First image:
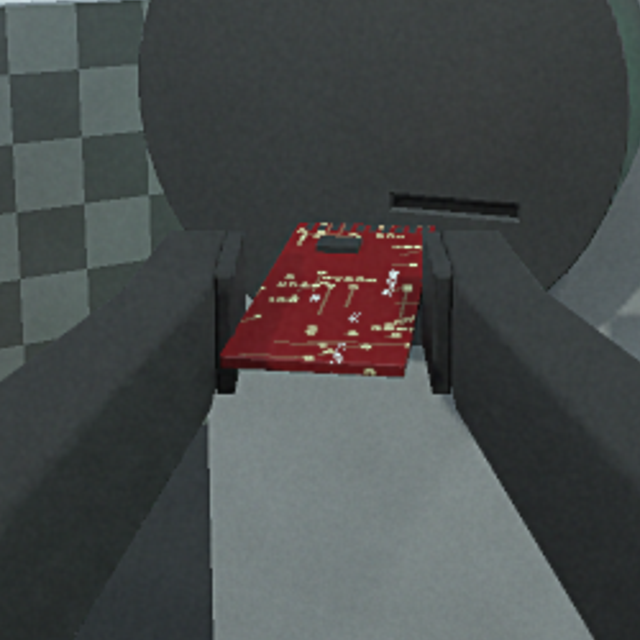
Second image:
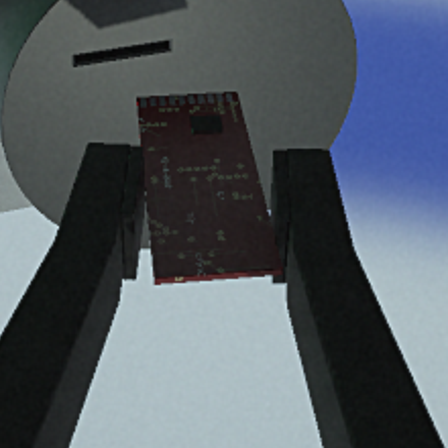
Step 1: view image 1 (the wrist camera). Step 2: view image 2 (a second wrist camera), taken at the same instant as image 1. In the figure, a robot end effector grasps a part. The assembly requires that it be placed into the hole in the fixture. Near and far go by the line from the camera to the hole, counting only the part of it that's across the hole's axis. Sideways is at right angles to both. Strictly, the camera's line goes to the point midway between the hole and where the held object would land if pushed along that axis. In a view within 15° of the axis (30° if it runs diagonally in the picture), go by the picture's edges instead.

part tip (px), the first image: [366, 229]
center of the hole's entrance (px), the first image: [453, 207]
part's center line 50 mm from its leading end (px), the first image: [317, 352]
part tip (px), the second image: [187, 96]
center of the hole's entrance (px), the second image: [123, 53]
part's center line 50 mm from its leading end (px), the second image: [215, 258]
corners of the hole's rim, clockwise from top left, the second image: [74, 56], [169, 41], [169, 49], [75, 64]
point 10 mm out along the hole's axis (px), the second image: [134, 75]
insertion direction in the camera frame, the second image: [-0.33, -0.50, 0.80]
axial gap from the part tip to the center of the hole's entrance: 0.0201 m
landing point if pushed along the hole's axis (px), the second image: [160, 50]
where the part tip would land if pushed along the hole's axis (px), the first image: [403, 198]

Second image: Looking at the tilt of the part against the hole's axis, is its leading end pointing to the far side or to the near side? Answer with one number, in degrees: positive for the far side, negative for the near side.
5

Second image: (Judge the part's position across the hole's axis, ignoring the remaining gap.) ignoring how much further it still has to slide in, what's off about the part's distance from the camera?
it's too far

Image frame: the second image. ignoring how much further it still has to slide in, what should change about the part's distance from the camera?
make it closer

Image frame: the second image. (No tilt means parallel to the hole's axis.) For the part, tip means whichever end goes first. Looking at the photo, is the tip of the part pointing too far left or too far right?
It's pointing too far right.

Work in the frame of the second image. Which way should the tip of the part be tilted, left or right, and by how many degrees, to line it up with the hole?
Left, 11 degrees

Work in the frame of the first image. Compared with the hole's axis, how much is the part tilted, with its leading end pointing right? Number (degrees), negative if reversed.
-12

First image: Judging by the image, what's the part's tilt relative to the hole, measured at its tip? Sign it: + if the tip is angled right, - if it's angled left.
-12°
